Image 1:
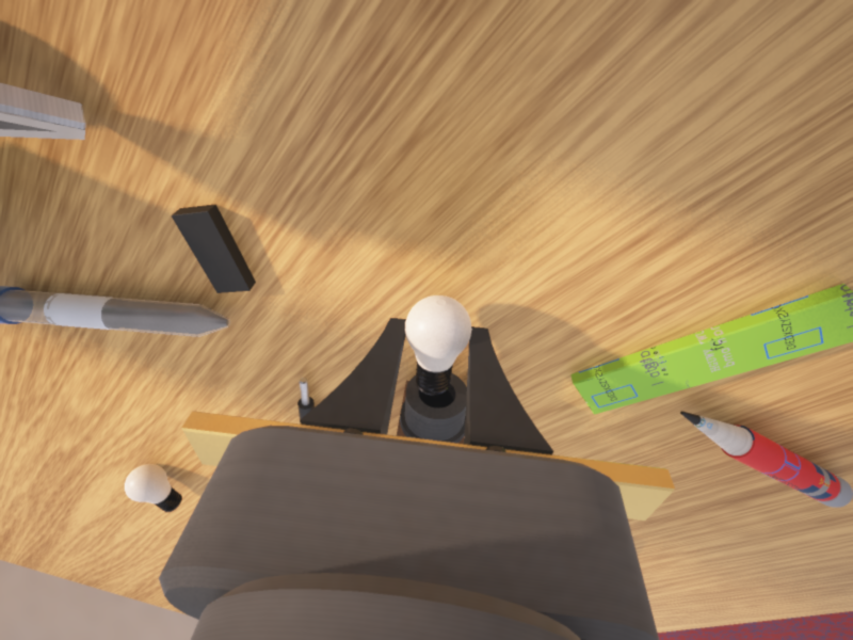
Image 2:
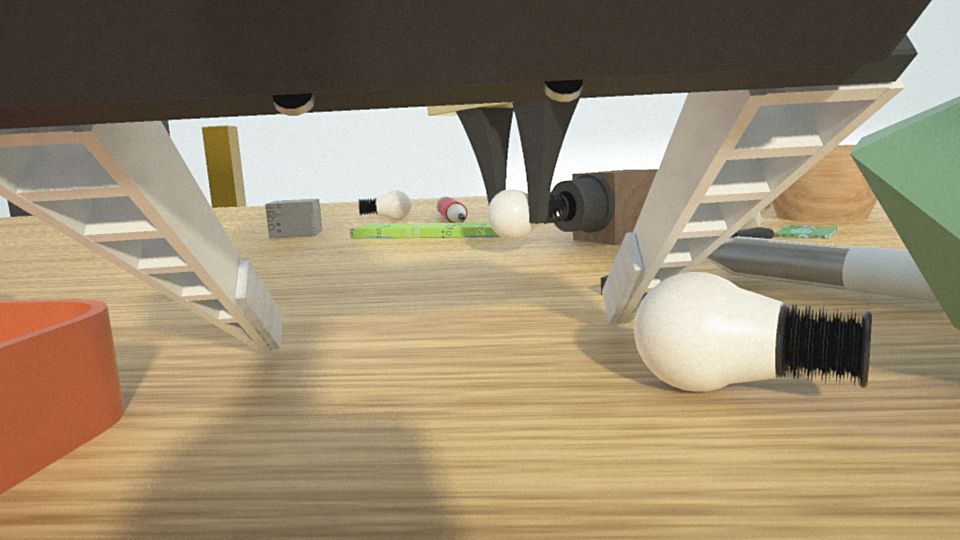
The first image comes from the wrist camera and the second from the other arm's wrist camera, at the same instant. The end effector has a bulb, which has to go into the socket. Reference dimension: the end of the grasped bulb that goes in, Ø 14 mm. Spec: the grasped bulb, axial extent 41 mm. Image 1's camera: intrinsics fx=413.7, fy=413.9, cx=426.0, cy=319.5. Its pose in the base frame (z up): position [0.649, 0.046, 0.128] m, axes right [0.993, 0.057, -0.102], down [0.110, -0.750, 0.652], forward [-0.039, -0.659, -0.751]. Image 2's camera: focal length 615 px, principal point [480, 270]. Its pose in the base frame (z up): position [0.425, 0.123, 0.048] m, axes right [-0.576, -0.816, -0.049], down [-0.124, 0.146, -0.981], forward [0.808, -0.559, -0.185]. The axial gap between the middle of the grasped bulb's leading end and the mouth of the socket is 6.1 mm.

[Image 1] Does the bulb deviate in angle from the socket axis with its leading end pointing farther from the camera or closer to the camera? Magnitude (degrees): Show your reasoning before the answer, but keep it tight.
If it were straight, the bulb would be seen about 40° from end-on
It's seen about 41° from end-on
Its tail end leans 41 - 40 = 1° farther from the camera, so its leading end points closer to the camera
Final answer: 1° closer
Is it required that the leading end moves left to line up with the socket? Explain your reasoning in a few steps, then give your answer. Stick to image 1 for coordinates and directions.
Leading end at [432, 382], socket at [437, 392]
Gap along the axis ≈ 6.1 mm
Pushed straight in, it lands at [431, 392]
Its miss has a component of 5.5 px left
Scale that way ≈ 2.45 px/mm
Offset = 5.5 / 2.45 = 2.2 mm
Final answer: no
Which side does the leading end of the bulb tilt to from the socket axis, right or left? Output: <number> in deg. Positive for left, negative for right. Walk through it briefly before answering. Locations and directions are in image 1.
Leading end at [432, 382]
30 mm back along its center line: [438, 326]
If it were straight, that would be at [438, 327]
The difference has a component of 0.0 px right
At about 2.85 px/mm, that's 0.0 / 2.85 = 0.0 mm
Its tail end leans asin(0.0 / 30) = 0° that way
Final answer: 0
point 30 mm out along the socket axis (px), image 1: [443, 340]
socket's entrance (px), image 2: [565, 206]
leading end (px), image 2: [559, 207]
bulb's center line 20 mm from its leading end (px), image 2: [527, 212]
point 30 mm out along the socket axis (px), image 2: [518, 212]
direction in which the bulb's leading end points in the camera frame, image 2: [0.82, -0.16, 0.56]
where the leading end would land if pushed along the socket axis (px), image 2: [568, 206]
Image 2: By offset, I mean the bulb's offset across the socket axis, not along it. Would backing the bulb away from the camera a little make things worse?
No
